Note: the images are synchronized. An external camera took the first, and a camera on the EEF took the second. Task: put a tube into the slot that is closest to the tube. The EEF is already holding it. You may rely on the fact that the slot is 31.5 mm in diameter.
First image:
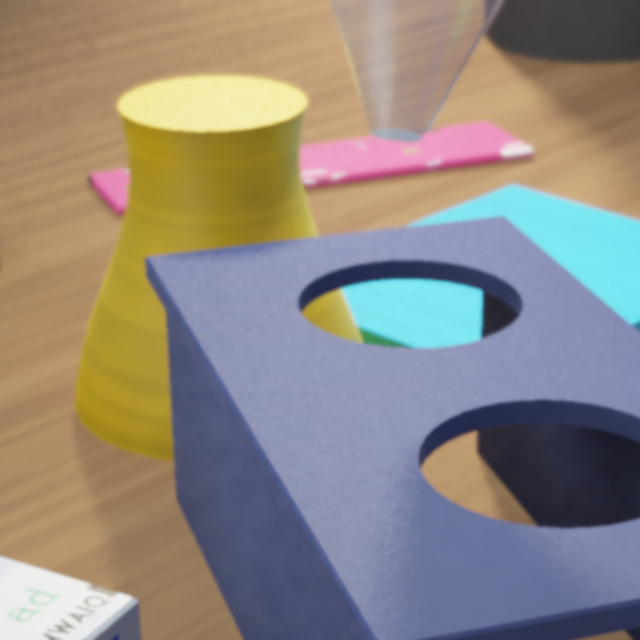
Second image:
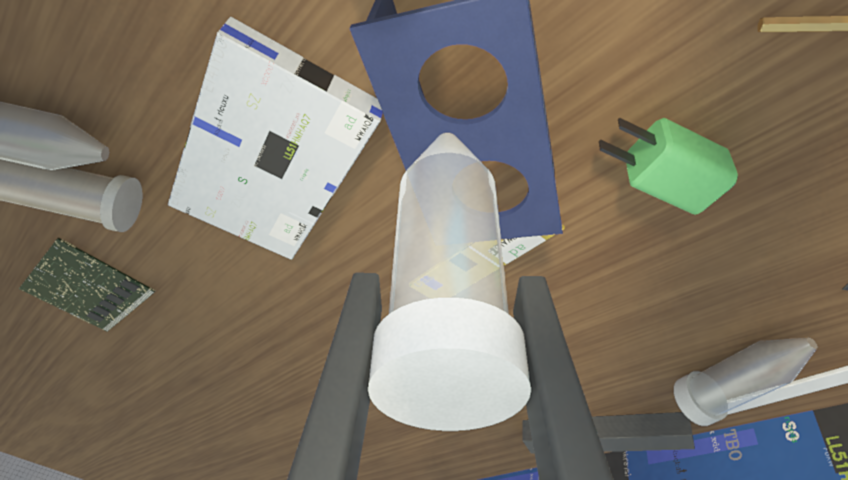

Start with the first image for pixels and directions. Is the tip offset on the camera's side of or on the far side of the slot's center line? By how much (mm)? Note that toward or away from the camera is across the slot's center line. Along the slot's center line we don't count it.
camera's side, 5 mm

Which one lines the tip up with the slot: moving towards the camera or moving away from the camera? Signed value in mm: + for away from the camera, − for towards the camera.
5

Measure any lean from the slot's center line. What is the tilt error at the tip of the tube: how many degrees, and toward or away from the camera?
3° toward the camera

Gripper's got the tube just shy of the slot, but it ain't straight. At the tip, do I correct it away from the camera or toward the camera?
Away

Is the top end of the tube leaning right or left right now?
Right

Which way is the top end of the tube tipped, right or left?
It's tipped right.
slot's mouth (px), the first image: (410, 301)
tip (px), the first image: (396, 135)
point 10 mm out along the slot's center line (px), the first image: (411, 233)
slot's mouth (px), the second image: (462, 86)
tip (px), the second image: (447, 142)
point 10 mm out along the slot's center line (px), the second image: (459, 103)
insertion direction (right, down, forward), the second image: [0.13, -0.73, 0.67]
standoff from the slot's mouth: 25 mm
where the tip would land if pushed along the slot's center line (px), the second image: (454, 98)
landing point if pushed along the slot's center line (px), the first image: (394, 315)
